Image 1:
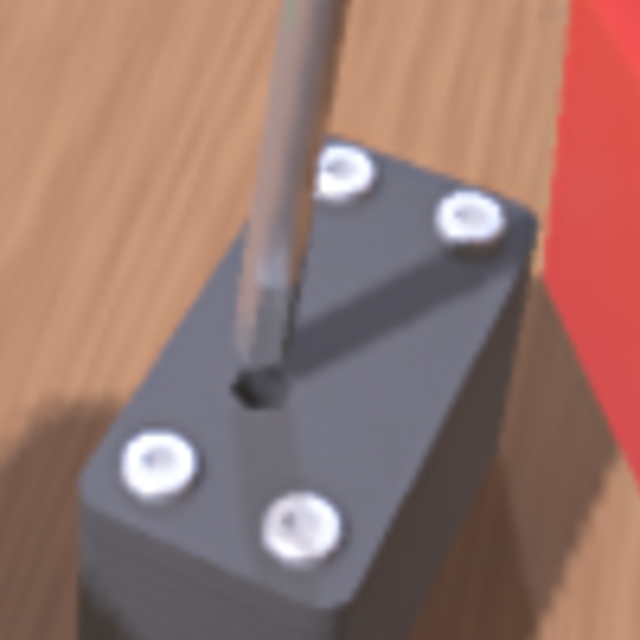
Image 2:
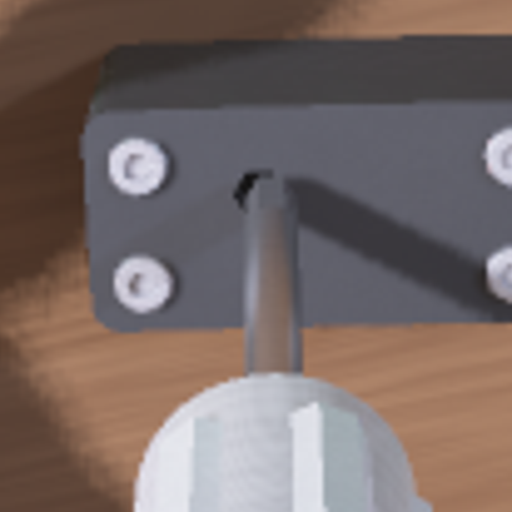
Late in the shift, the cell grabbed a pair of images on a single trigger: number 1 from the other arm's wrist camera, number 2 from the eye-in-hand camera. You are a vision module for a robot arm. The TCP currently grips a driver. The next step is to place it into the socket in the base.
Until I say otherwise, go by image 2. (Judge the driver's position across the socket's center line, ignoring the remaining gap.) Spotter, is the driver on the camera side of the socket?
Yes
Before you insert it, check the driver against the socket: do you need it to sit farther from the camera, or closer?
Farther
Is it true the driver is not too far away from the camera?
Yes
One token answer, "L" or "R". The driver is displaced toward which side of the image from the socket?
R
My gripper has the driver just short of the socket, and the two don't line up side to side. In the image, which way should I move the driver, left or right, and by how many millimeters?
Left, 1.2 mm
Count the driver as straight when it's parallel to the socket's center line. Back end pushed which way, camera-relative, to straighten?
Toward the camera.
